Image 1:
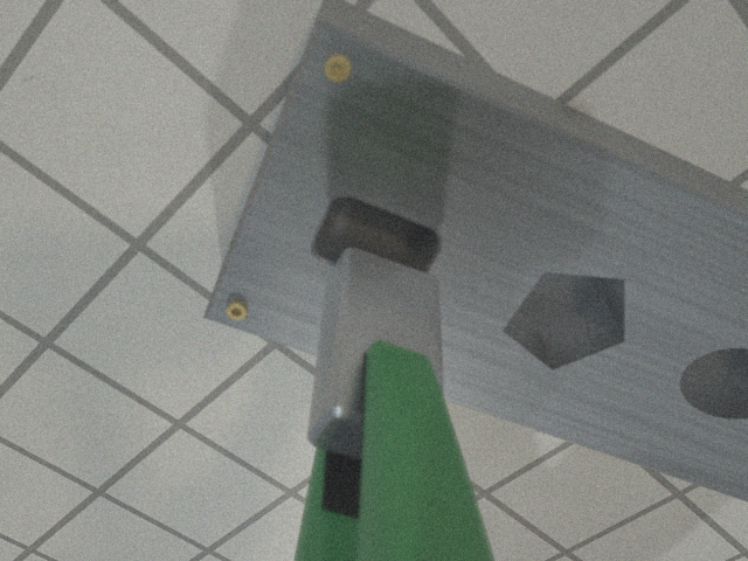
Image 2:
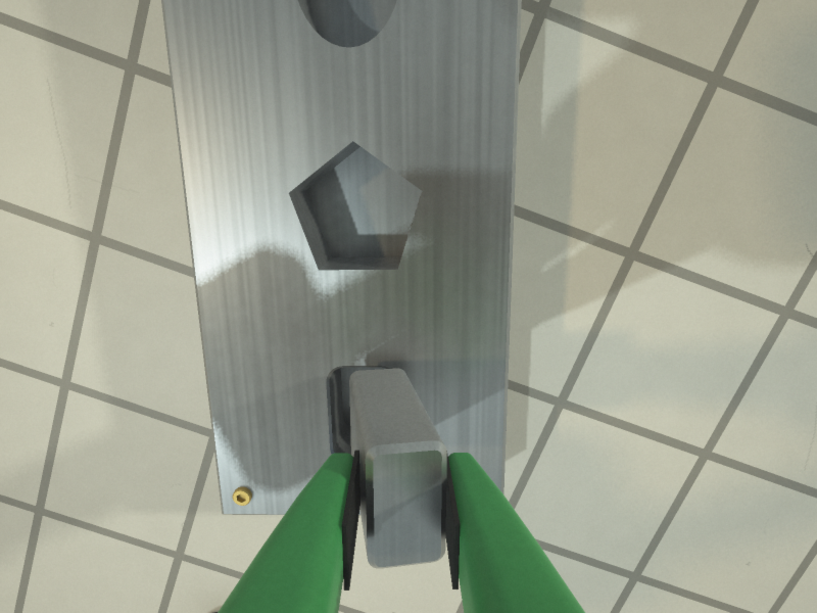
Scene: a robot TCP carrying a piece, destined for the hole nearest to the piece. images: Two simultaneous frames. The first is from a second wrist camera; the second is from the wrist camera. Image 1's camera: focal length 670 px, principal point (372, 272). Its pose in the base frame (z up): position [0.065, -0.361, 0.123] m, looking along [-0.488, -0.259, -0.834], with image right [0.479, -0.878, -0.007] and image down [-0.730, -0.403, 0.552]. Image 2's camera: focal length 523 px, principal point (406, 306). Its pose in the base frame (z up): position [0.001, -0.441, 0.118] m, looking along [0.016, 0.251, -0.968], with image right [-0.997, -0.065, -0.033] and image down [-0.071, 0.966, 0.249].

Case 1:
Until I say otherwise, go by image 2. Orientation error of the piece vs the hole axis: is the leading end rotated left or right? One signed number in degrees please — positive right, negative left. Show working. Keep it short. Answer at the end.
Leading end at (378, 412)
30 mm back along its center line: (403, 495)
If it were straight, that would be at (360, 507)
The difference has a component of 39.6 px right
At about 7.06 px/mm, that's 39.6 / 7.06 = 5.6 mm
Its tail end leans asin(5.6 / 30) = 11° that way, so its leading end points left
Answer: -11
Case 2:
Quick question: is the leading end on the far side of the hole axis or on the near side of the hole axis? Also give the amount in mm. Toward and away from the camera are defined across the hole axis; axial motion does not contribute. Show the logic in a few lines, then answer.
Image 2: leading end at (378, 412), hole at (363, 416)
Image 1: leading end at (382, 278), hole at (376, 245)
Let g be the gap along the axis, d the offset away from image 2's camera, and s the offset to the right in image 2
s ≈ 2.7 mm
In image 2 it looks -1.3 mm out along the axis: 0.45 g + 0.89 d - 0.02 s = -1.3
In image 1 it looks 5.9 mm out along the axis: 0.52 g - 0.52 d + 0.68 s = 5.9
Solving: g = 4.3 mm, d = -3.6 mm
Answer: Near side, 3.6 mm
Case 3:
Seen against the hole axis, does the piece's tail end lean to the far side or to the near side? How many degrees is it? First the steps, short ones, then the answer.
Leading end at (378, 412)
30 mm back along its center line: (403, 495)
If it were straight, that would be at (360, 507)
The difference has a component of 18.0 px to the near side
At about 6.18 px/mm, that's 18.0 / 6.18 = 2.9 mm
Its tail end leans asin(2.9 / 30) = 6° that way, so its leading end points to the far side
Answer: Near side, 6°
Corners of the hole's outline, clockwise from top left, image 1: (336, 193), (445, 236), (412, 293), (308, 254)
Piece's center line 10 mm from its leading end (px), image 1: (381, 321)
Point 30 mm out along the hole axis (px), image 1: (375, 354)
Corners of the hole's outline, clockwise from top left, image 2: (328, 368), (395, 368), (397, 462), (333, 461)
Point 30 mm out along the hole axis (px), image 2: (341, 506)
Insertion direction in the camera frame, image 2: [0.03, -0.25, 0.97]
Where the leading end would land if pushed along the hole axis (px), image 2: (380, 403)
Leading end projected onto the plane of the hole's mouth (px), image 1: (382, 265)
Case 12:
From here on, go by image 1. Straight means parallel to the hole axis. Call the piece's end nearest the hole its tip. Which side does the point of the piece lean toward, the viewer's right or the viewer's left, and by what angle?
The viewer's right, 2°
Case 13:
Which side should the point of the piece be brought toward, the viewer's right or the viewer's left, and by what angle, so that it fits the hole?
The viewer's left, 2°
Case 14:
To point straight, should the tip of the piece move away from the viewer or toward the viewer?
away
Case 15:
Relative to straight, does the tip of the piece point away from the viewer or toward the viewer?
toward
